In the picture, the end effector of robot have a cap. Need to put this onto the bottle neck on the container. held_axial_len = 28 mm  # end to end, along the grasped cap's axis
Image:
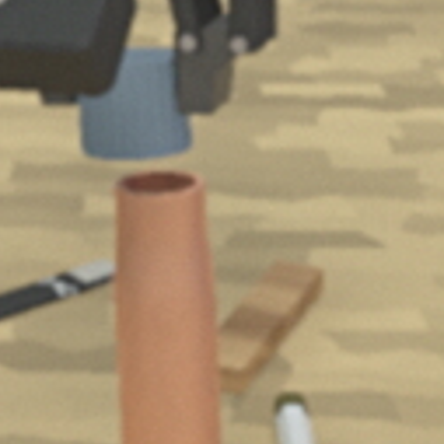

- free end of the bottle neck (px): (159, 182)
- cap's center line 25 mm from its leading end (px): (130, 65)
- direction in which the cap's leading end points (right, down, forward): [0.09, 0.99, 0.10]
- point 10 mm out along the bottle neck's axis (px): (157, 149)
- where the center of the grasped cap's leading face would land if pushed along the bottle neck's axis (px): (138, 180)
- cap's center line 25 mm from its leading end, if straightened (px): (132, 67)

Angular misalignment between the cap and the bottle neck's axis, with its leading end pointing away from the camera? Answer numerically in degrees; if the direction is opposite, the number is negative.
-4.4

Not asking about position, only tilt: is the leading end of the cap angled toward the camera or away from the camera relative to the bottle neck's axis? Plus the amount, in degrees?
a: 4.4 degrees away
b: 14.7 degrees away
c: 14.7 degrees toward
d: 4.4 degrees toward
d

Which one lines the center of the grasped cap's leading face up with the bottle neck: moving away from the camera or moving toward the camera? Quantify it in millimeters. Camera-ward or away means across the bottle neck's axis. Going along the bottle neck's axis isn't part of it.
Can't tell exactly from this view: somewhere between 5.0 mm toward and 10.0 mm away. A closer look or another angle would help.

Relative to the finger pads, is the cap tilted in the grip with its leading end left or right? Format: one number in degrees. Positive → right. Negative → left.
3.0
